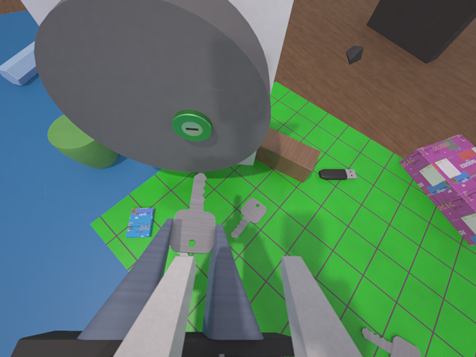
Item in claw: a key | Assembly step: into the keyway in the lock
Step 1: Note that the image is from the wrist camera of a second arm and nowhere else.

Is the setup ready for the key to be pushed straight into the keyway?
Not yet. Turn the key 12° counterclockwise, as seen from its rear end. Move the key 10.6 mm left and 2.1 mm to the near side. Then slide it straight in.
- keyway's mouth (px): (192, 129)
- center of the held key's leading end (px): (201, 173)
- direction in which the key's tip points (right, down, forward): [0.04, -0.88, 0.47]
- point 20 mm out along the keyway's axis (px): (187, 152)
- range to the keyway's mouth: 14.8 cm
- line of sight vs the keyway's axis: 50°
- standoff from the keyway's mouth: 32.6 mm
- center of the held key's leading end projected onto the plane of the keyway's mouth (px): (206, 134)
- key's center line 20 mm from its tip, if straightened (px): (197, 203)
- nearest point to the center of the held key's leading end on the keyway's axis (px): (184, 169)
